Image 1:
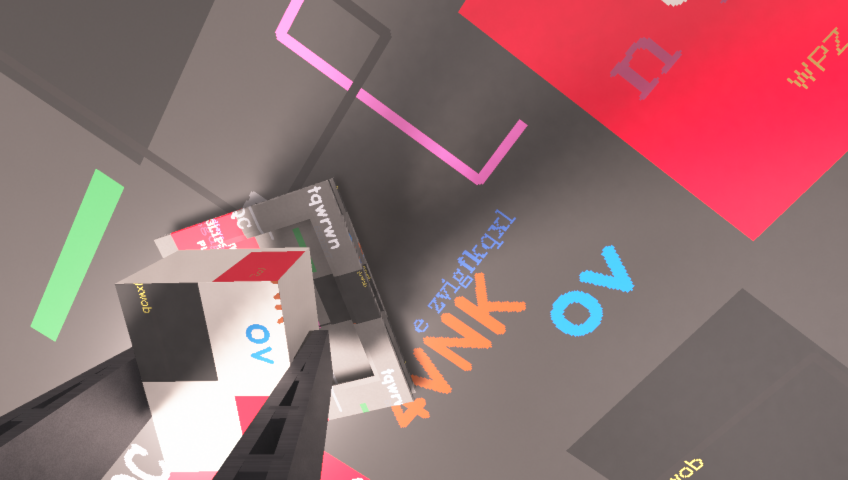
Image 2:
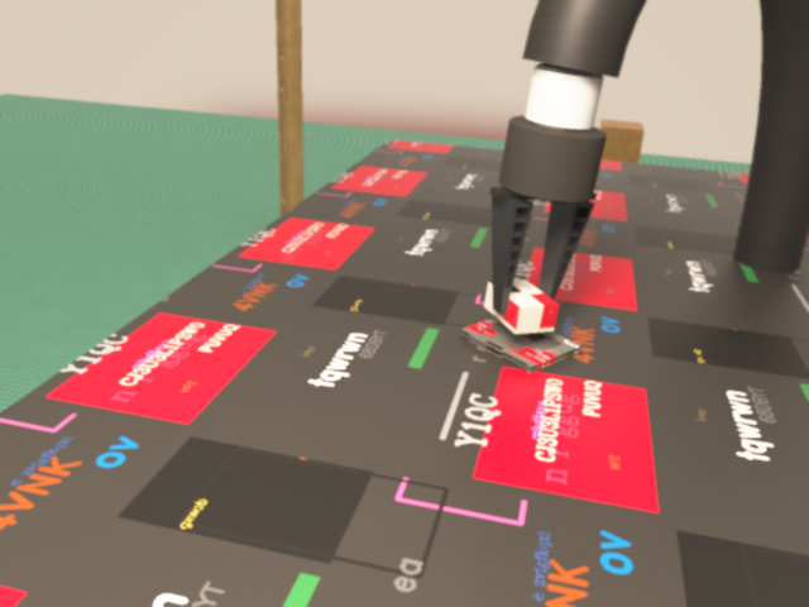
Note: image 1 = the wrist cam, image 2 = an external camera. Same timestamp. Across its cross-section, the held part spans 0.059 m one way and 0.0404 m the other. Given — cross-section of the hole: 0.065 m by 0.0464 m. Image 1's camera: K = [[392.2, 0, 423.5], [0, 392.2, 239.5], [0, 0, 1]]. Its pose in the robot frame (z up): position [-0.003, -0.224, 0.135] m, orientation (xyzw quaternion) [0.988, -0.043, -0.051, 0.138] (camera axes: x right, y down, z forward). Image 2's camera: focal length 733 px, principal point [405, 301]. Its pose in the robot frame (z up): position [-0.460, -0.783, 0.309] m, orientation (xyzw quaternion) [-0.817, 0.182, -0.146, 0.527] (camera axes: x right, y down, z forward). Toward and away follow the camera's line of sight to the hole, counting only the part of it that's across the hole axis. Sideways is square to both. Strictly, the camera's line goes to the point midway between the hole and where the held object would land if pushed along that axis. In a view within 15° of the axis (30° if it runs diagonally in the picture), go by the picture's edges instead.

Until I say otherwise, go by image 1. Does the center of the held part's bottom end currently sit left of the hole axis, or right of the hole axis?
left
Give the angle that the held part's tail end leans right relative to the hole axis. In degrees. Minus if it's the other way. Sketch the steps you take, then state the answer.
Leading end at [258, 333]
20 mm back along its center line: [228, 370]
If it were straight, that would be at [223, 369]
The difference has a component of 4.8 px right
At about 3.6 px/mm, that's 4.8 / 3.6 = 1.3 mm
Its tail end leans asin(1.3 / 20) = 4° that way, so its leading end points left
Answer: 4
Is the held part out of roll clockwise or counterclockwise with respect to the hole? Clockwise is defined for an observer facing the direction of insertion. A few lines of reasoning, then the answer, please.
Across its leading end, its midline runs from [198, 334] to [319, 332]
Matched to the hole, that would run from [204, 349] to [314, 316]
So it's rolled about 17° clockwise
Answer: clockwise
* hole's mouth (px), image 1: [286, 318]
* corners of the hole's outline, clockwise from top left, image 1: [194, 256], [308, 219], [374, 377], [268, 402]
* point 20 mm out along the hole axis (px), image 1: [260, 347]
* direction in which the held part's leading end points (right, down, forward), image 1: [0.02, -0.30, 0.95]
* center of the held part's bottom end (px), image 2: [517, 318]
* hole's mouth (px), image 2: [519, 336]
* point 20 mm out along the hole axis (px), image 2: [521, 317]
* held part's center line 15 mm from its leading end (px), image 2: [520, 303]
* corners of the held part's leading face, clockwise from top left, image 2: [484, 306], [520, 304], [553, 331], [515, 333]
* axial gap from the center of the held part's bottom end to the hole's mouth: 17.2 mm
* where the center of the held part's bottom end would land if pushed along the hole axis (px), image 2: [515, 335]
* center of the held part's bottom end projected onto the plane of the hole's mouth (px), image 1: [281, 309]
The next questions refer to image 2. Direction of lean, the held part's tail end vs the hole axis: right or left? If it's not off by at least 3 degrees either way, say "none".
right
